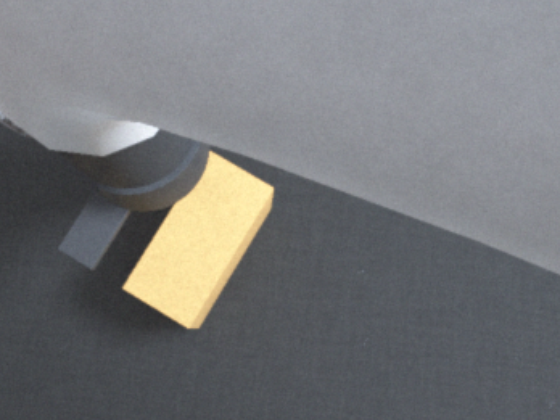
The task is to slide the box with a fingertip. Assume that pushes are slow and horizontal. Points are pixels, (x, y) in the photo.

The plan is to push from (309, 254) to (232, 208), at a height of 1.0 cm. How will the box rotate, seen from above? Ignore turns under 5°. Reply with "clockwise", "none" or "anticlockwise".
anticlockwise
